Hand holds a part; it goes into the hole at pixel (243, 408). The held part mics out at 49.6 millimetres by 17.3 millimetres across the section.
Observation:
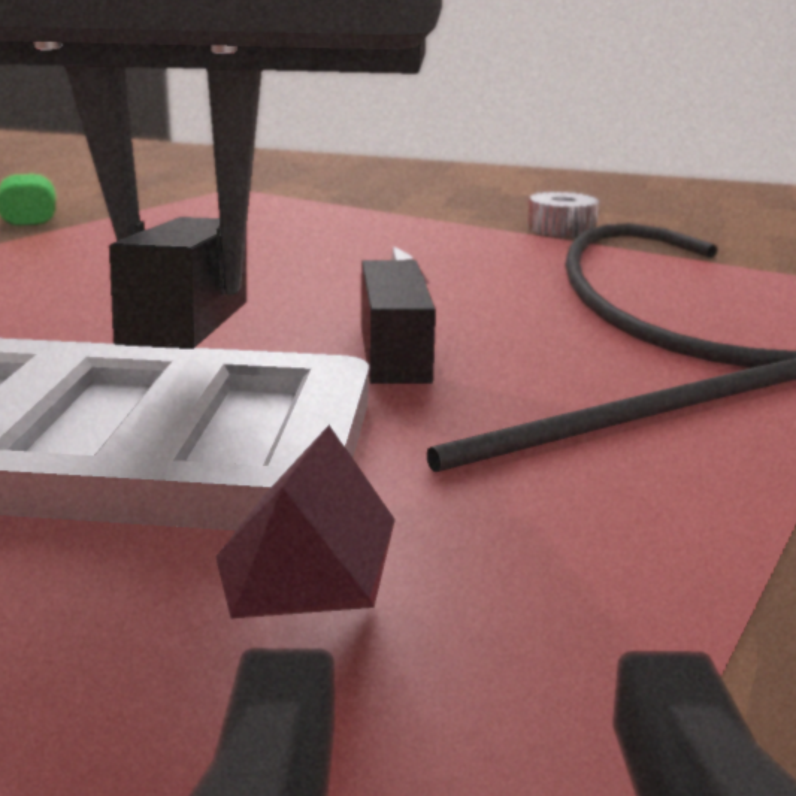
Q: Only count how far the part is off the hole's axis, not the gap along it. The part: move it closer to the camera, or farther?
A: Closer
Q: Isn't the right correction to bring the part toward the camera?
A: Yes
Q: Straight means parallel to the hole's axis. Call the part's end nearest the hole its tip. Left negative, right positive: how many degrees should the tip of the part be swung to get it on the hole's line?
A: 1.8°
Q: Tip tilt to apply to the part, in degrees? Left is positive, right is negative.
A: -1.8°
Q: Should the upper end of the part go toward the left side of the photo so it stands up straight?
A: Yes
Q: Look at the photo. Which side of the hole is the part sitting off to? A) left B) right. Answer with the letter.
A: A
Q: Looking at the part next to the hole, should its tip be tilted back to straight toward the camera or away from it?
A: Its tip should be tilted back away from the camera.
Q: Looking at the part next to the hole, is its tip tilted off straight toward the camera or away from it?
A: Its tip is tilted off toward the camera.
